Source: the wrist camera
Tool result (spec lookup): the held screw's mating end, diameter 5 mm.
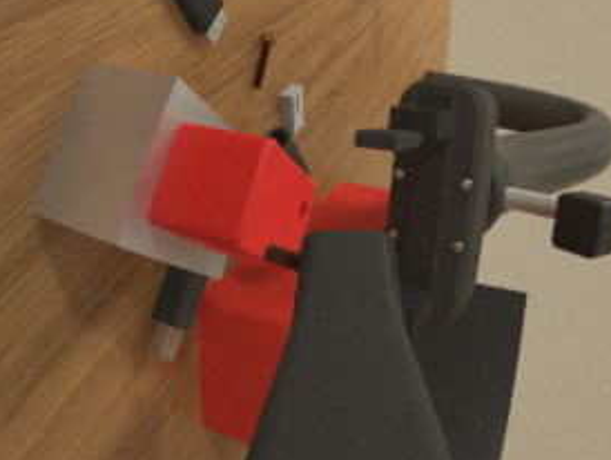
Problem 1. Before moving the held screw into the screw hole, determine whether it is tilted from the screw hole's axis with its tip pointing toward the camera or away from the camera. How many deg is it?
Hard to tell from this view: somewhere between 13.0 degrees toward and 25.0 degrees away. A closer look or another angle would help.
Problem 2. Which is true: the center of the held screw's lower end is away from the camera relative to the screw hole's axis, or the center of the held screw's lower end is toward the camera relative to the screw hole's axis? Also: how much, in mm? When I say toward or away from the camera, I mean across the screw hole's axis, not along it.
toward, 49.2 mm
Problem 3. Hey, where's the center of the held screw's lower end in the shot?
(267, 251)
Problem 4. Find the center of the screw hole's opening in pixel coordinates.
(303, 210)
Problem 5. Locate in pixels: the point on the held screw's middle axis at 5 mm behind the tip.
(286, 257)
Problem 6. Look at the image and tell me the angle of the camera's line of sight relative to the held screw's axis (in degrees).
71.0 degrees
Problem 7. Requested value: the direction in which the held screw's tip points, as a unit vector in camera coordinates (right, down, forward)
[-0.93, -0.25, 0.25]
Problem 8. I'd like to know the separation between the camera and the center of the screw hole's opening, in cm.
18.1 cm
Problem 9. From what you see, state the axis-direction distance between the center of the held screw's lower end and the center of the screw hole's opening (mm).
11.4 mm
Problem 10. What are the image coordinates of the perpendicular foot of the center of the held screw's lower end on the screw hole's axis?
(334, 217)
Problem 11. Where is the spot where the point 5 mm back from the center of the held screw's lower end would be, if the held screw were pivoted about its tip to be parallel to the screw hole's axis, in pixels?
(286, 256)
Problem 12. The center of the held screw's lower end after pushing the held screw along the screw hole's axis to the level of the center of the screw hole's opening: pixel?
(227, 239)
